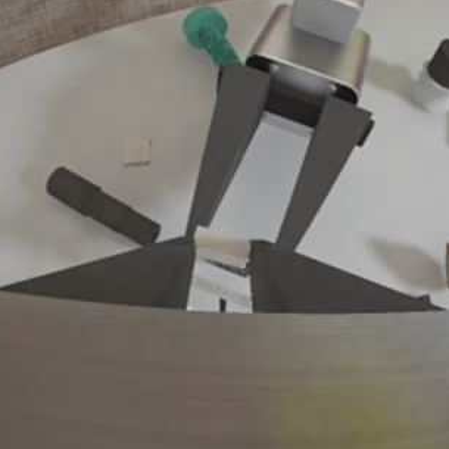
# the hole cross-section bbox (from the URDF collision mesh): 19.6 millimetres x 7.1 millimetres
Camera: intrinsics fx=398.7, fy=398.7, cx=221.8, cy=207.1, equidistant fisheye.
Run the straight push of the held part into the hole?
Not yet. Tilt the held part's back end 4° right and 6° away from the camera, pivoting on its leading end. Roll it 4° clockwise, as seen from its back end. Shift the held part 2.4 mm right and 0.6 mm towards the camera. Then push it straight in.
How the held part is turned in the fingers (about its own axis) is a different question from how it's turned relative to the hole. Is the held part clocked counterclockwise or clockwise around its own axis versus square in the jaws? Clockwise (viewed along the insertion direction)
clockwise
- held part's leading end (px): (223, 254)
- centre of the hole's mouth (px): (227, 262)
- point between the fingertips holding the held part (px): (222, 249)
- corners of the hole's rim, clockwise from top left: (209, 246), (252, 263), (246, 278), (202, 261)
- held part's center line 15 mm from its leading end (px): (222, 245)
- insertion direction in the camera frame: [-0.05, 0.43, 0.90]
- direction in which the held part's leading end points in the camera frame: [0.03, 0.35, 0.94]
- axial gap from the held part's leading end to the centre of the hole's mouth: 6.9 mm
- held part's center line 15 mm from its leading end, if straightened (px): (225, 242)
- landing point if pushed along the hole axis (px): (222, 260)
